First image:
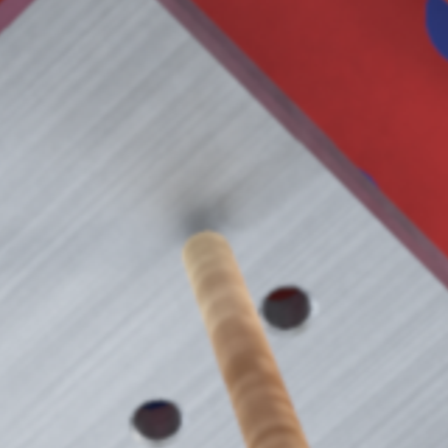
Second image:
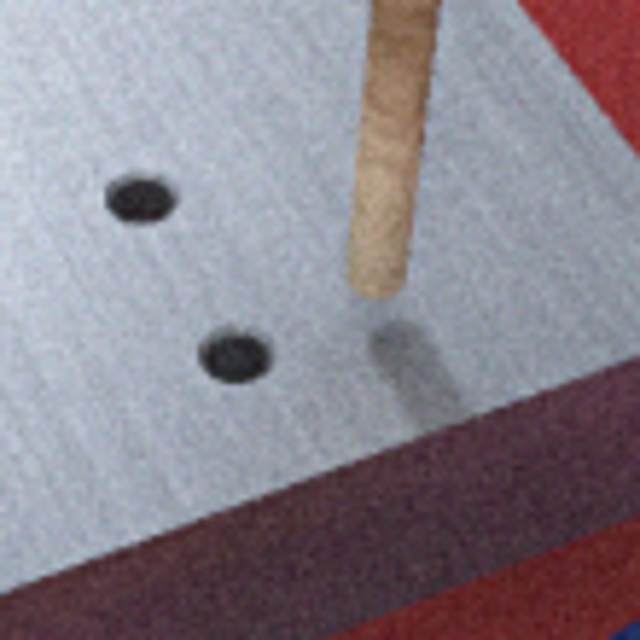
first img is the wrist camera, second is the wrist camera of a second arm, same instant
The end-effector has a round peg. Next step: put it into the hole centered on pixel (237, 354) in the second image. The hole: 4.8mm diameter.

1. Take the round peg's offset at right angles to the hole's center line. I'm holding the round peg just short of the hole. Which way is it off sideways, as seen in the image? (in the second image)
Right.
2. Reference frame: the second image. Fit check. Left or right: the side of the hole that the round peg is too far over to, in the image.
Right
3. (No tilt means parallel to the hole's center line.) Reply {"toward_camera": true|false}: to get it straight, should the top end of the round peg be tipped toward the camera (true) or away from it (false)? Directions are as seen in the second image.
{"toward_camera": false}
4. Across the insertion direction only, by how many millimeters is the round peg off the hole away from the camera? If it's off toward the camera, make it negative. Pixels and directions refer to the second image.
+5.2 mm
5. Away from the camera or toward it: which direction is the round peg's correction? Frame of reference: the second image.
Toward the camera.
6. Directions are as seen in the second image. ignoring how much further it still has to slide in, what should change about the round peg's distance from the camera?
make it closer
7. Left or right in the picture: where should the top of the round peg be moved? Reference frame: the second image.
Left
